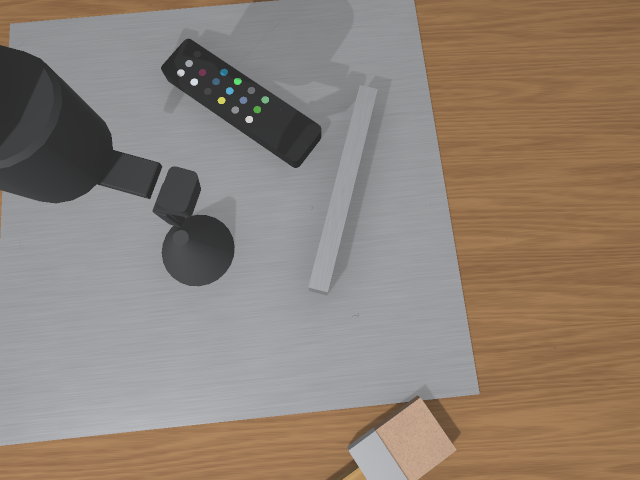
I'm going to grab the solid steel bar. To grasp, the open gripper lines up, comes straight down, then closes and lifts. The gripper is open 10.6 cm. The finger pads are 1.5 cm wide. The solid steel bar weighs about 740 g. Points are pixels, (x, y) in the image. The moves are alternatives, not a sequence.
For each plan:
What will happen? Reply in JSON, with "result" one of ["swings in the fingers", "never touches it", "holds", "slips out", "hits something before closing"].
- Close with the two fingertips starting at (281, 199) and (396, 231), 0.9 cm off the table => {"result": "holds"}
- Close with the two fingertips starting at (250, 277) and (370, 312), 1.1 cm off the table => {"result": "swings in the fingers"}
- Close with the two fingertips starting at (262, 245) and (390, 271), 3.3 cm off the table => {"result": "never touches it"}
